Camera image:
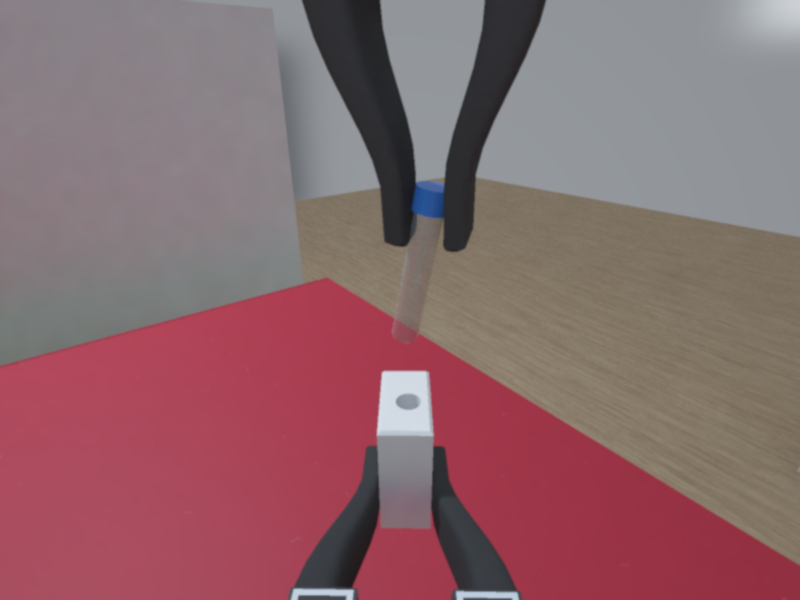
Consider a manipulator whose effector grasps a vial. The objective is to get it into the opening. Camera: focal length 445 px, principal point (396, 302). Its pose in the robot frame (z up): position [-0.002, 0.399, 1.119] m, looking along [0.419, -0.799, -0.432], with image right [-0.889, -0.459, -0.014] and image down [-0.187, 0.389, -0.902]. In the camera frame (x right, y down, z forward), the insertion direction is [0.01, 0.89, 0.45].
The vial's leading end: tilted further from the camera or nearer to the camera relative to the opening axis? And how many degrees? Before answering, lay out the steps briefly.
If it were straight, the vial would be seen about 59° from end-on
It's seen about 56° from end-on
Its back end leans 59 - 56 = 3° nearer to the camera, so its leading end points further from the camera
So: 3° further

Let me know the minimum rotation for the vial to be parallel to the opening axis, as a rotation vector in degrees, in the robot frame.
[-2, 10, 0]

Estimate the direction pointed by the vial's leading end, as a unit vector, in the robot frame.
[0.18, 0.01, -0.98]

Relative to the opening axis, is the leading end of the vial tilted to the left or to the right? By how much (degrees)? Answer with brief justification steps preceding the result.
Leading end at (404, 336)
50 mm back along its center line: (433, 189)
If it were straight, that would be at (403, 184)
The difference has a component of 29.8 px to the right
At about 3.57 px/mm, that's 29.8 / 3.57 = 8.3 mm
Its back end leans asin(8.3 / 50) = 10° that way, so its leading end points to the left
So: 10° left

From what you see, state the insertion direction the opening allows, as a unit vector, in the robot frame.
[0.01, -0.02, -1.00]

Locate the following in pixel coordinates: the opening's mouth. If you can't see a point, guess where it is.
(408, 401)

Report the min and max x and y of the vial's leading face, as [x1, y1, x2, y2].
[392, 330, 415, 343]

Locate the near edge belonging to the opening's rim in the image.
(408, 410)

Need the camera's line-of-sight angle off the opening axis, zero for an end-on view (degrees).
51

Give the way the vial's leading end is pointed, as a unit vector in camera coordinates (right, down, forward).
[-0.15, 0.86, 0.49]

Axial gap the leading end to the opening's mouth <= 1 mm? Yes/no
no

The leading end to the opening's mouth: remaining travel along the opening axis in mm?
26.9 mm

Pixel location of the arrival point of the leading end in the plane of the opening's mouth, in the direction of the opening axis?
(404, 400)

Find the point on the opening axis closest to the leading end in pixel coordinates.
(408, 337)
